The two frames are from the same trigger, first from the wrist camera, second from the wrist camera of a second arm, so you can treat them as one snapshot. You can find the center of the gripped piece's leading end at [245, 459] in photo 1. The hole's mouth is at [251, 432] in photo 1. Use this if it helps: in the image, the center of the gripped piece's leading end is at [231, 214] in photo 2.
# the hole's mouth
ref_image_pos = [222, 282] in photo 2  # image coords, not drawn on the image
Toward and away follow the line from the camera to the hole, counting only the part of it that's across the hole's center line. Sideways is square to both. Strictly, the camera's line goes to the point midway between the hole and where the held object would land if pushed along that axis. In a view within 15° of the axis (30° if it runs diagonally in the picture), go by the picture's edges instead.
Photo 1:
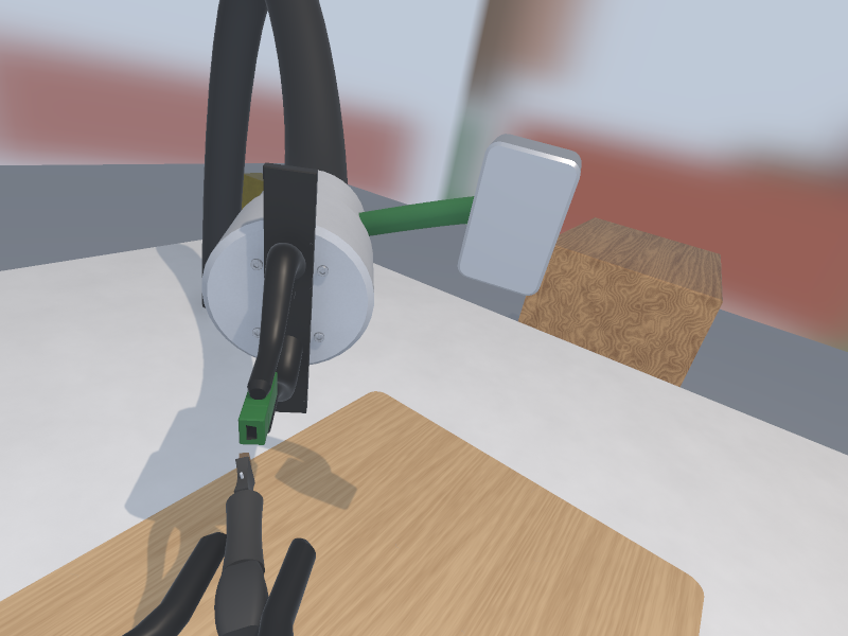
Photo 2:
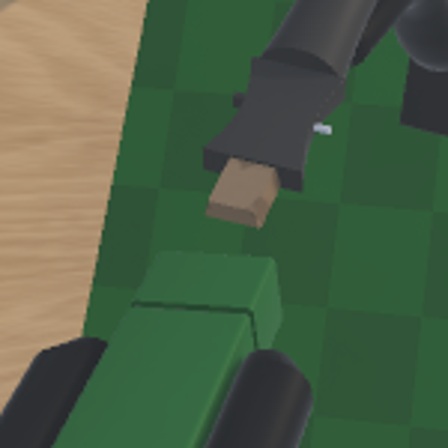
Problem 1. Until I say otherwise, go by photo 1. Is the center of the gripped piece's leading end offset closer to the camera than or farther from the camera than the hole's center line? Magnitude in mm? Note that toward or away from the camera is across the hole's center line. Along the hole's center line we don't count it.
2 mm farther
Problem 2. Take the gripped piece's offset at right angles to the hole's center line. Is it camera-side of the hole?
No.
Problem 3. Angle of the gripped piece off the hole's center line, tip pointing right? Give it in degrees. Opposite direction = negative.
-10
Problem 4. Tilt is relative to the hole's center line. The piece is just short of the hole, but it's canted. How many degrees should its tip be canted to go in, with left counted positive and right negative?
-10°
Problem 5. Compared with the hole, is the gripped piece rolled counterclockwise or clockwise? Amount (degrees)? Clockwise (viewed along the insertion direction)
9° counterclockwise
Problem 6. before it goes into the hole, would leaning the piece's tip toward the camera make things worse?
no
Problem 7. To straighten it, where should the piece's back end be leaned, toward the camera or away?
It should be leaned away from the camera.
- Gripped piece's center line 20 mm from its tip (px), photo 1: [244, 514]
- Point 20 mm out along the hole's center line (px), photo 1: [235, 487]
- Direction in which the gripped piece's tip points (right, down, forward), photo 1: [-0.31, -0.44, 0.84]
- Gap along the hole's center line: 8 mm
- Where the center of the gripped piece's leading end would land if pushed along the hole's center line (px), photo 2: [198, 281]
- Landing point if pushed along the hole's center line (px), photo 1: [251, 438]
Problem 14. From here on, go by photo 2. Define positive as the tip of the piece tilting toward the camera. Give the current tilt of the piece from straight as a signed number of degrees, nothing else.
-12
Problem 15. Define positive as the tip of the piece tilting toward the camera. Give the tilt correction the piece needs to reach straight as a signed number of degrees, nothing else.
12
